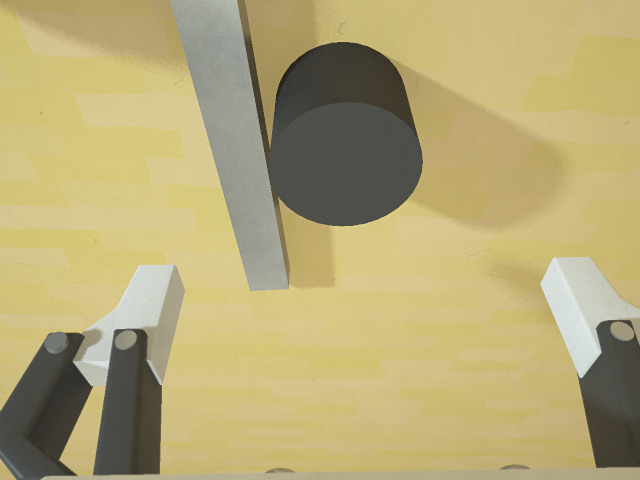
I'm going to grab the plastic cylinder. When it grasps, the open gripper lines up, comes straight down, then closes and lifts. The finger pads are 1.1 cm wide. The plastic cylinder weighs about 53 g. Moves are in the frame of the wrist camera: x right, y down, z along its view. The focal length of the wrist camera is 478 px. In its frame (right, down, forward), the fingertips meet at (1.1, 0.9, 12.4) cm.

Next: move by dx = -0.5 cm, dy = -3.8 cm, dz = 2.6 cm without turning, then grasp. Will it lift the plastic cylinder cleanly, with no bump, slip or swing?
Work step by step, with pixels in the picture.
Open fingertips: (188, 151) and (491, 144)
Their height above the table: 2.4 cm
Way in: clear.
The fingers overlap it by 1.2 cm from their tips.
Width at the pads: 4.4 cm
Once gripped, the pads press on it head-on.
Weight: about 53 g
Center of mass: (342, 136), 0.0 cm horizontally from the middle of where it's gripped
The pads can hold that.
Answer: Yes

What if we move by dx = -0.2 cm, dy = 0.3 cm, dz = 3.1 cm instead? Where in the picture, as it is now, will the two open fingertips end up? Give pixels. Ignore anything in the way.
(202, 279) and (495, 274)

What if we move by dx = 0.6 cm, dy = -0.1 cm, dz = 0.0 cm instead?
(202, 275) and (567, 268)

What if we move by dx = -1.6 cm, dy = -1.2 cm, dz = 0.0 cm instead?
(119, 232) and (484, 225)

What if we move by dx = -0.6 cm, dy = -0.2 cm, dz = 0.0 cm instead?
(157, 272) and (522, 265)
